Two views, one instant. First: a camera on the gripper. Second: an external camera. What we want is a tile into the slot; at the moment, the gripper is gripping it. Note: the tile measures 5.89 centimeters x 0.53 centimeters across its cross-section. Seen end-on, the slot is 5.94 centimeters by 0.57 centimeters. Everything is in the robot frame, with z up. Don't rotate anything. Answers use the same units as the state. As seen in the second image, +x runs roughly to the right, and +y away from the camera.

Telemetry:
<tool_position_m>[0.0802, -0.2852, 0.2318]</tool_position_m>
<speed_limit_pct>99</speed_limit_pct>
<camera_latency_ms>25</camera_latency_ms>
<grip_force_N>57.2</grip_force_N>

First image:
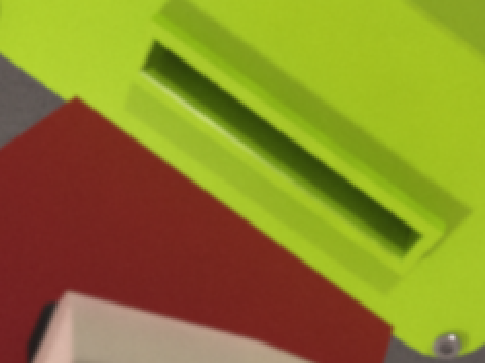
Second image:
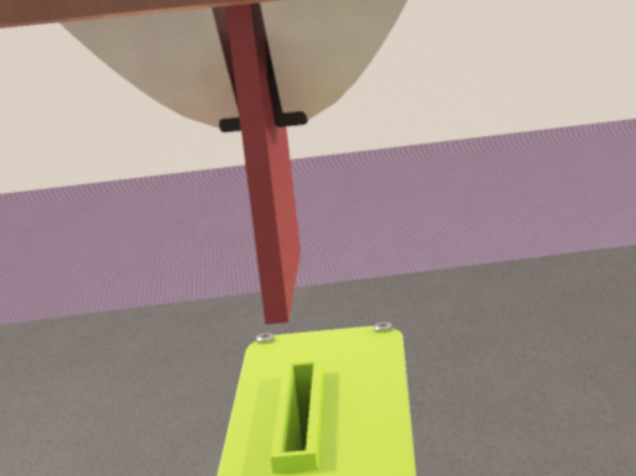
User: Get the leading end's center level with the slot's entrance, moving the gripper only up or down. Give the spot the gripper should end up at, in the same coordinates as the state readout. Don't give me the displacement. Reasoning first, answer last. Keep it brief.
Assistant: Now at [0.0802, -0.2852, 0.2318]
Move by [0.0000, 0.0000, -0.0309]
x: 0.0802 + 0.0000 = 0.0802
y: -0.2852 + 0.0000 = -0.2852
z: 0.2318 - 0.0309 = 0.2009
Answer: [0.0802, -0.2852, 0.2009]
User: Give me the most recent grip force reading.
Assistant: 57.2 N
